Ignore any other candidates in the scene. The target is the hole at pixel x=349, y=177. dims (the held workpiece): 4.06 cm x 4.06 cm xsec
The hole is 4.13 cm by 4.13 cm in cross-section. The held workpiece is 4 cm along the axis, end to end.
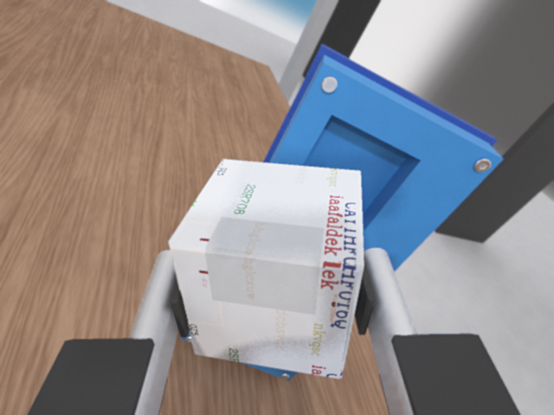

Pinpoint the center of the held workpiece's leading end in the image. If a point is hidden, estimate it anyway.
(288, 218)

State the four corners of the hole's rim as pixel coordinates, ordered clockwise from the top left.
(331, 114), (421, 160), (364, 230), (285, 193)

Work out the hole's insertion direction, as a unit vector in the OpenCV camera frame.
[0.13, -0.55, 0.83]

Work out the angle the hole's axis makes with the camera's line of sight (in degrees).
29°

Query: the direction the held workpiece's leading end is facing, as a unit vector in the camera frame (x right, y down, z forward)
[0.18, -0.57, 0.81]

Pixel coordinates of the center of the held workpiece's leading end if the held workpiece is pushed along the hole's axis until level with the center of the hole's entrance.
(298, 162)

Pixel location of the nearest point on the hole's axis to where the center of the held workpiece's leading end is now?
(355, 238)

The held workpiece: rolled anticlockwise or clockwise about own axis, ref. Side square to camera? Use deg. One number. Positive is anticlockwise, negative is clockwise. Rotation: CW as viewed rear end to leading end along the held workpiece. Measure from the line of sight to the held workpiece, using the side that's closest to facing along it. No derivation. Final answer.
10

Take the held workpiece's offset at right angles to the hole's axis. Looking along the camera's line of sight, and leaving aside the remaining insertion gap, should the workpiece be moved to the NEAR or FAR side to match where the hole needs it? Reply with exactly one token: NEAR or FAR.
FAR

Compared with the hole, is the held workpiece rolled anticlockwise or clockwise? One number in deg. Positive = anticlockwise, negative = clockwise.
25

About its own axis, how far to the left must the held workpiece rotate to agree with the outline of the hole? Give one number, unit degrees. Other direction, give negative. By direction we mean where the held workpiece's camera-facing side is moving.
-25

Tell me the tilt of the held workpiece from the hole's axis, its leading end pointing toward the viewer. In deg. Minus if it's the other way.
1

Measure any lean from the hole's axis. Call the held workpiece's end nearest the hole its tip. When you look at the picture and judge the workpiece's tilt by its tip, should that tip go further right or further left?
The tip should go further left.

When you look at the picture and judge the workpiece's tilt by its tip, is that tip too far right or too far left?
The tip is too far right.
